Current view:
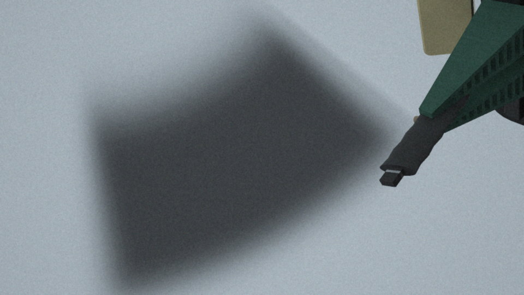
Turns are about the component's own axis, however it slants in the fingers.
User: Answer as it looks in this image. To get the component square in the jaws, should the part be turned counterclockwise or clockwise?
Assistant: Clockwise
